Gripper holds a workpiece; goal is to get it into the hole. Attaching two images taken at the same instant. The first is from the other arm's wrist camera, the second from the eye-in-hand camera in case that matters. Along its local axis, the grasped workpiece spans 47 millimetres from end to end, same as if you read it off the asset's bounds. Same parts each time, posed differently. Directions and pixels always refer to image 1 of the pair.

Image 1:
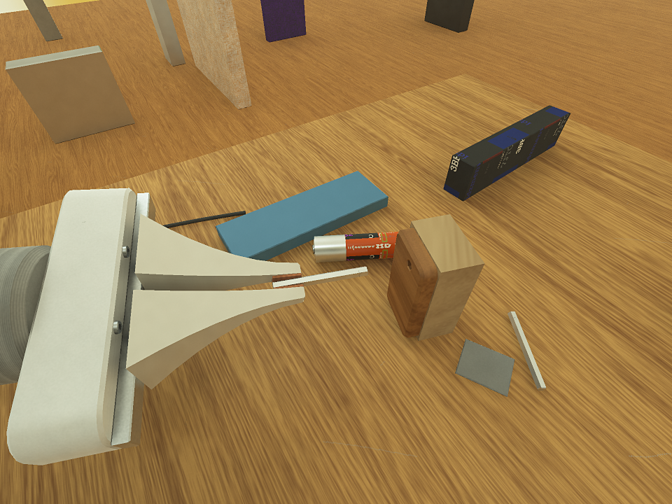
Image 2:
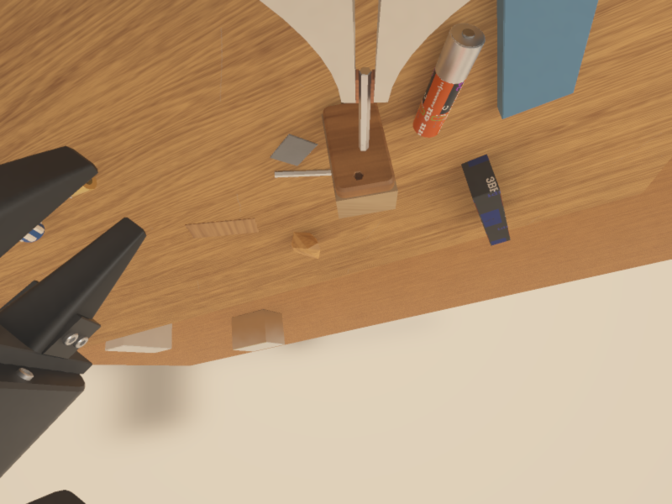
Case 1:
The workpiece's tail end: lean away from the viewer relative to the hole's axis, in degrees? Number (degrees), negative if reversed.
0

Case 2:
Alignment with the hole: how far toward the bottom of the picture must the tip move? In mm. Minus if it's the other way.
1

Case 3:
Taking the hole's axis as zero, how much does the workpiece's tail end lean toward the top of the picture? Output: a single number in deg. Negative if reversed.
2

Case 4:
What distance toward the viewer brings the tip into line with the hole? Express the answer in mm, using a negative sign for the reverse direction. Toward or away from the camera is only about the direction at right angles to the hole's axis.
4
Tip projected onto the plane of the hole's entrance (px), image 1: (405, 262)
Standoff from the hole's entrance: 20 mm

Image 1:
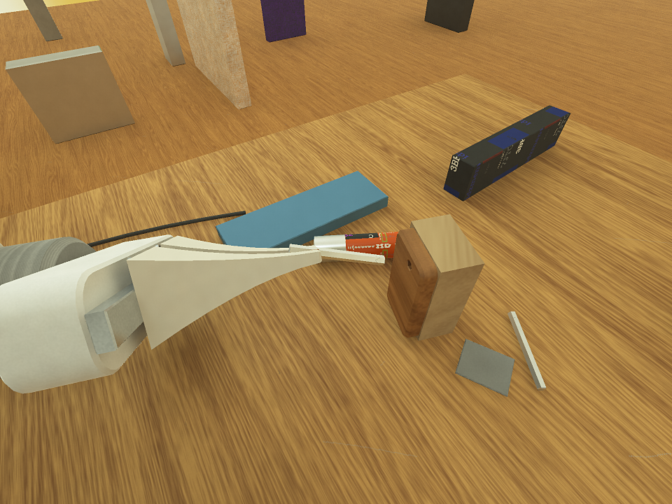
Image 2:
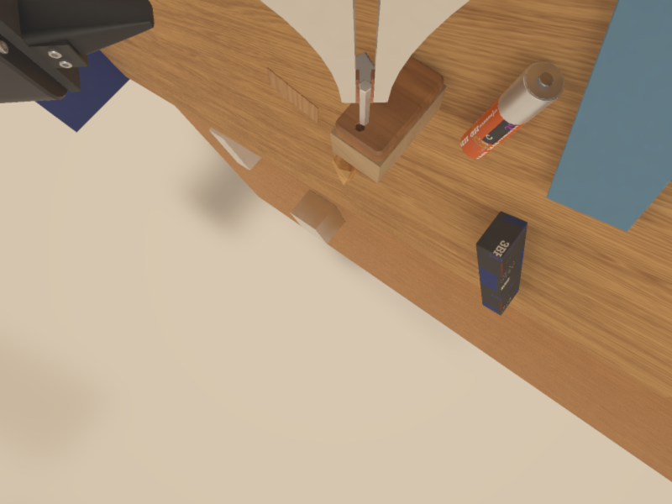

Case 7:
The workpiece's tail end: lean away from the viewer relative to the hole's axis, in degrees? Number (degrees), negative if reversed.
-5

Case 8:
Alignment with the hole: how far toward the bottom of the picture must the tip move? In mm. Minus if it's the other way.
5

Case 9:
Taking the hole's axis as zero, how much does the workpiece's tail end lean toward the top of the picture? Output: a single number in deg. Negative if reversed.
17

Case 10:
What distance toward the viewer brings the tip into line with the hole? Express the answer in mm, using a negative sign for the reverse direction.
1
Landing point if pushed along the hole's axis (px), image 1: (406, 256)
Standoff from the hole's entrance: 12 mm

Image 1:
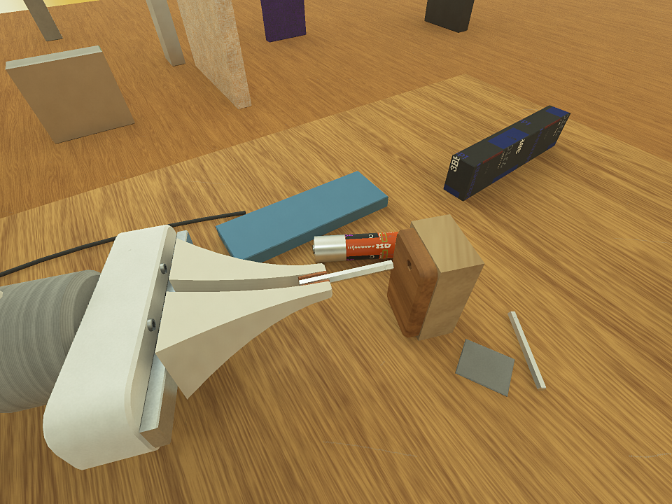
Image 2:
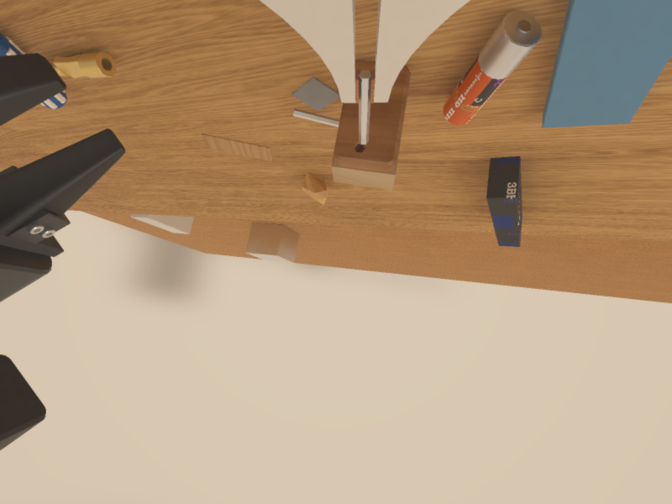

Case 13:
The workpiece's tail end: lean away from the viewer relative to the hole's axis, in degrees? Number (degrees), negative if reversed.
2

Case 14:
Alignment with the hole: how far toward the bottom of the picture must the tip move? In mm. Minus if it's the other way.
2

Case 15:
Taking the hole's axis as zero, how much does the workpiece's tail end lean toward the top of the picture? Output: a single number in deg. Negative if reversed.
-1

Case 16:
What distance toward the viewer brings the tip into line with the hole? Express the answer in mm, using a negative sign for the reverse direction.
1
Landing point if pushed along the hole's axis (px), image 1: (407, 261)
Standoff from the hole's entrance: 8 mm

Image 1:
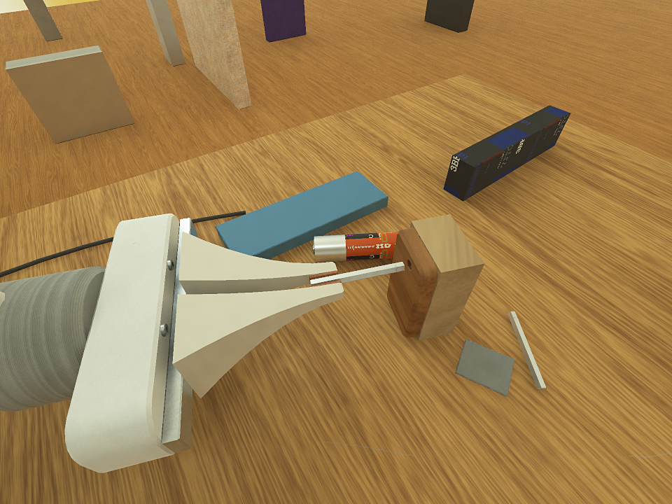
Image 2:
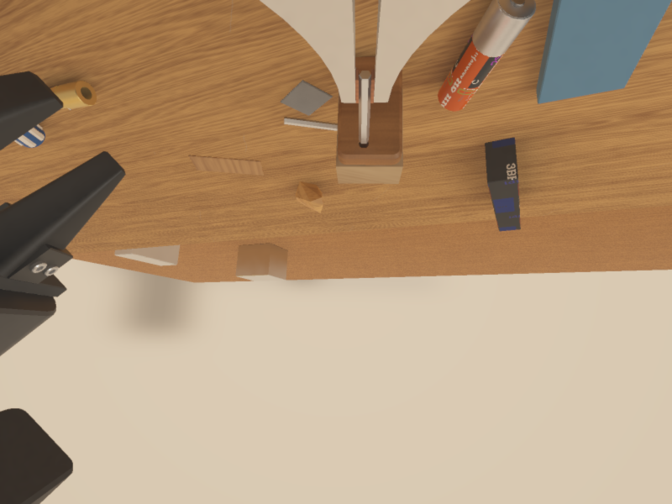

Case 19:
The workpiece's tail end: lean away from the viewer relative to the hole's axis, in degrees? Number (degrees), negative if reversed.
0

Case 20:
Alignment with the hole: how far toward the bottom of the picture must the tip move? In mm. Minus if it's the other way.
0

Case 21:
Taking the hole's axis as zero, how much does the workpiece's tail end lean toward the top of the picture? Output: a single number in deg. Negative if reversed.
0

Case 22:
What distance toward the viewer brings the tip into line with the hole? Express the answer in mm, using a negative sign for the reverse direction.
0
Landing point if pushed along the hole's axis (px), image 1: (409, 265)
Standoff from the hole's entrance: 3 mm

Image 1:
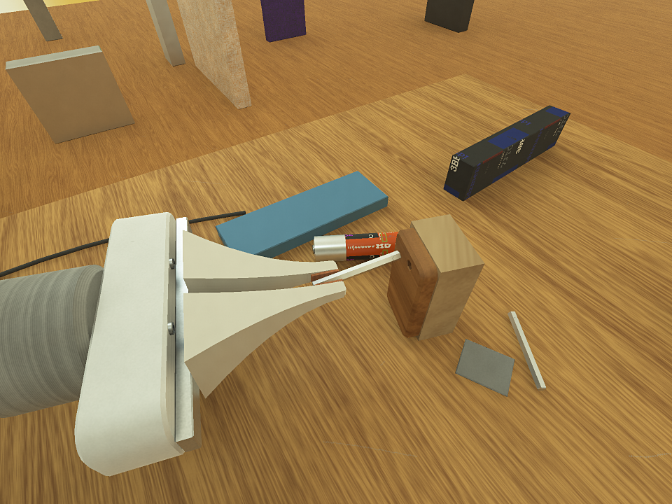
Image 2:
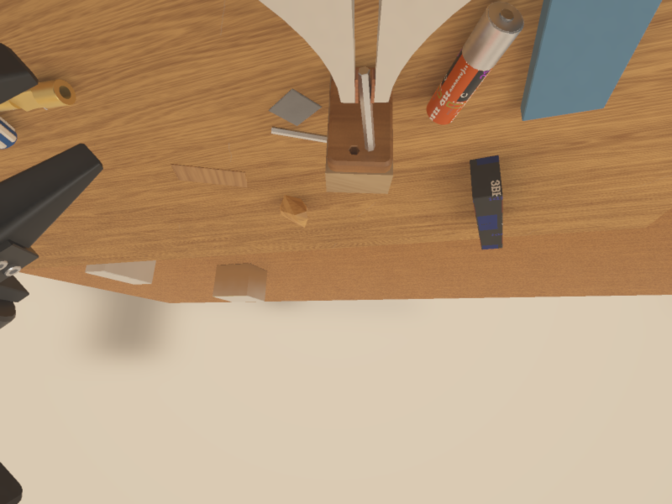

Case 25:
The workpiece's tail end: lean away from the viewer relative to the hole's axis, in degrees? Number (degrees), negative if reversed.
-1

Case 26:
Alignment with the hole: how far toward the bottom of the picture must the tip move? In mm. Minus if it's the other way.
6

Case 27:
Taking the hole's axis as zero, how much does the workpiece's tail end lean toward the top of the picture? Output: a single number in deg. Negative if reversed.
-9

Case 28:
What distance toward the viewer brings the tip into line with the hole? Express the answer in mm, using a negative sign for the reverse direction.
5
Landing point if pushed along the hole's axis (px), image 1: (403, 254)
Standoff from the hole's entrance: 2 mm
